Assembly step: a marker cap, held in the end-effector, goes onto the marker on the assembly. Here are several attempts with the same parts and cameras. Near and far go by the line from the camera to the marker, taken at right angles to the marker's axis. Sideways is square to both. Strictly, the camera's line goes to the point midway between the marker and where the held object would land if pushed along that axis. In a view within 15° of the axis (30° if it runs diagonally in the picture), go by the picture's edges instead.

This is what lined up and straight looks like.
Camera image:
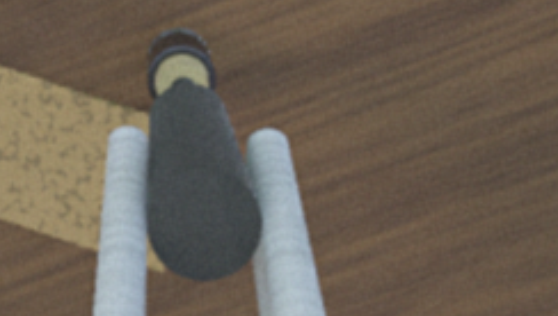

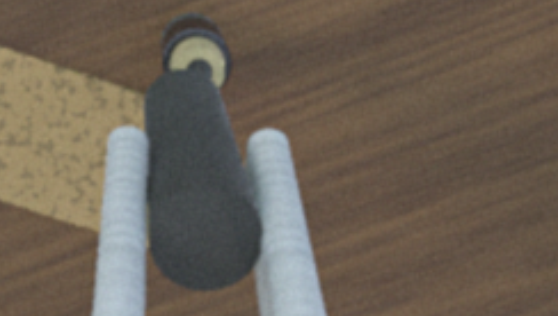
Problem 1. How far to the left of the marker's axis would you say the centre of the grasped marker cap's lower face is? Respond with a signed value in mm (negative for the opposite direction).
5.2
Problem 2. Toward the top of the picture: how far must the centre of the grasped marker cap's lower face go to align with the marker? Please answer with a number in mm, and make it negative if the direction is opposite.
1.2
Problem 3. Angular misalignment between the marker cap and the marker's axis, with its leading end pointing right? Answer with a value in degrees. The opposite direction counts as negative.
-2
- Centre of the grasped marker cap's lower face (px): [182, 105]

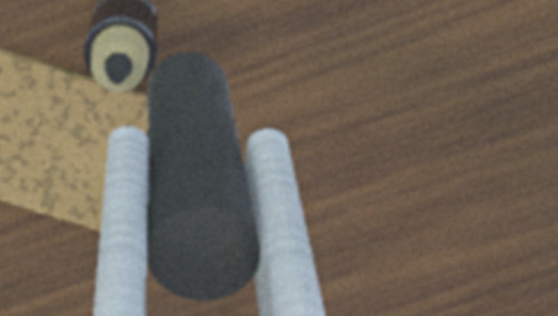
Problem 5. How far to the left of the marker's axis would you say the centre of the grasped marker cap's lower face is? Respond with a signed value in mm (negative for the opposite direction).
-15.7
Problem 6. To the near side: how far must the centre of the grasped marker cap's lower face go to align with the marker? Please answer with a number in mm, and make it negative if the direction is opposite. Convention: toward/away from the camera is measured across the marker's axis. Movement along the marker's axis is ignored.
-0.8
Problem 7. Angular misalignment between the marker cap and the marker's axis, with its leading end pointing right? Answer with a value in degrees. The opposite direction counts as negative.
0
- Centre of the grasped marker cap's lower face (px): [187, 87]

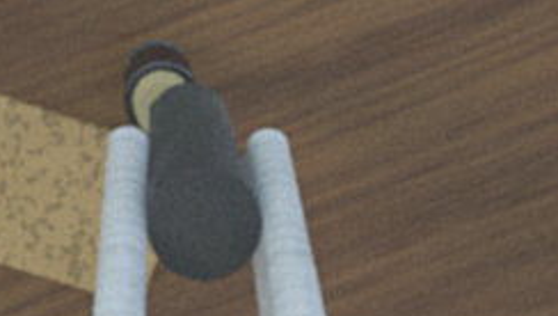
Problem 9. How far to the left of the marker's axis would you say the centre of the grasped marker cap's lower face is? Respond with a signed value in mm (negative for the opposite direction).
-4.7
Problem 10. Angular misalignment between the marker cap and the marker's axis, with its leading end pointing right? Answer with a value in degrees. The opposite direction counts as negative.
2
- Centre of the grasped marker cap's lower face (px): [188, 121]

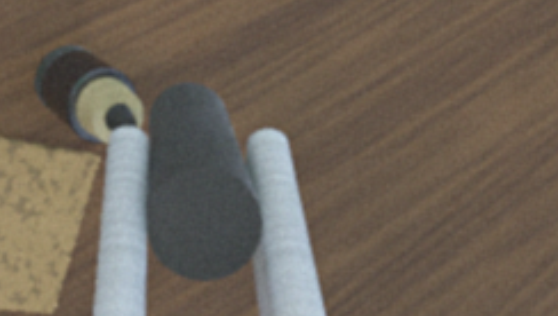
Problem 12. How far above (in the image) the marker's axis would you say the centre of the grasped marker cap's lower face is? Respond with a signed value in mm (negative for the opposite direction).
8.1
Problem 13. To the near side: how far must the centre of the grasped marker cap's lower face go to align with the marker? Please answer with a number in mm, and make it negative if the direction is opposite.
6.4
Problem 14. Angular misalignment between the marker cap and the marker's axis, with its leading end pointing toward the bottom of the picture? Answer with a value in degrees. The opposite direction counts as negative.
-14
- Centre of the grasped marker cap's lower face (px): [188, 121]

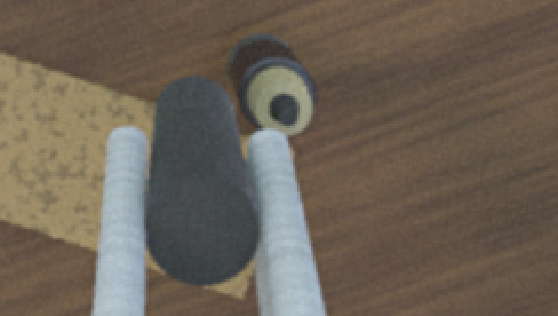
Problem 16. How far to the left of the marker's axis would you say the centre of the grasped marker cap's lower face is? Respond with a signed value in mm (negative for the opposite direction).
19.2
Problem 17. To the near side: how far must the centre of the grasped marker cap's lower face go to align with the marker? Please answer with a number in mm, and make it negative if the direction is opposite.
-7.2
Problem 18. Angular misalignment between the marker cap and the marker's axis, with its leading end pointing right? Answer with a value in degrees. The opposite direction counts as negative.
2
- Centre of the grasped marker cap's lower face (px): [193, 113]

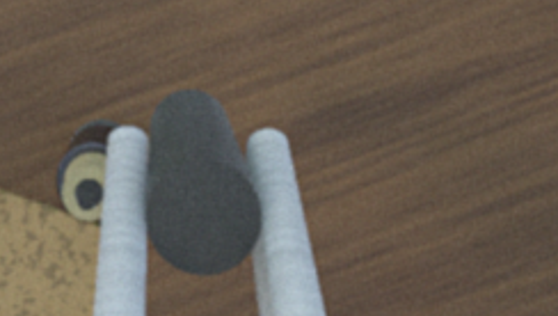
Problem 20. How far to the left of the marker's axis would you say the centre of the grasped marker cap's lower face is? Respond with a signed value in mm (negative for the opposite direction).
-20.7
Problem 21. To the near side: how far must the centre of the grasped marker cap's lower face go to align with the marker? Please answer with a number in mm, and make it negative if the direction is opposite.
-20.8
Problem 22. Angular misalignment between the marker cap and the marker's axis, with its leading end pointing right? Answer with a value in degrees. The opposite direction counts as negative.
0
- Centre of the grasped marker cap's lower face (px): [189, 128]

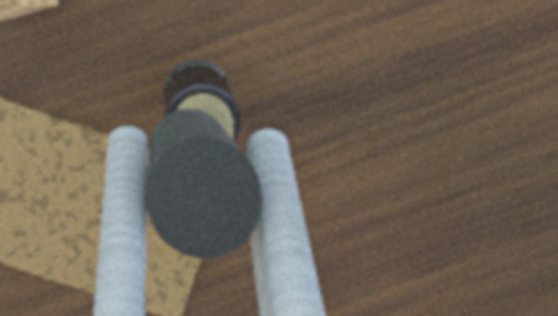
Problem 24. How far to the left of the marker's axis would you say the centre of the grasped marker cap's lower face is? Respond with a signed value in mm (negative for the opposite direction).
4.2
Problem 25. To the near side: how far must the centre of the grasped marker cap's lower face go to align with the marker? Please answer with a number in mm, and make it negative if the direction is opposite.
-1.3
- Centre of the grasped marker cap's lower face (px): [189, 148]
